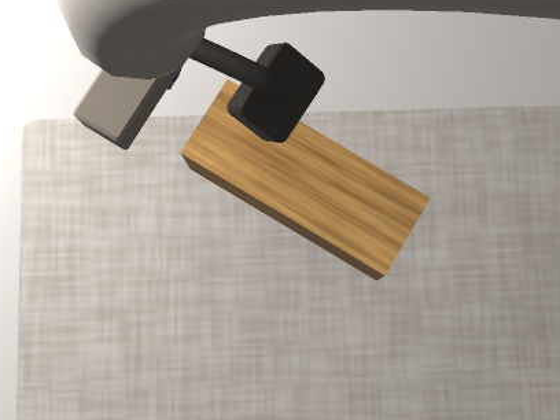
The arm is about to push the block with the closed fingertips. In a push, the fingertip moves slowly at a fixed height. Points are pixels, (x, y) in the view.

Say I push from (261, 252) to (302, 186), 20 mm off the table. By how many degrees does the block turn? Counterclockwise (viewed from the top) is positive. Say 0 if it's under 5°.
0
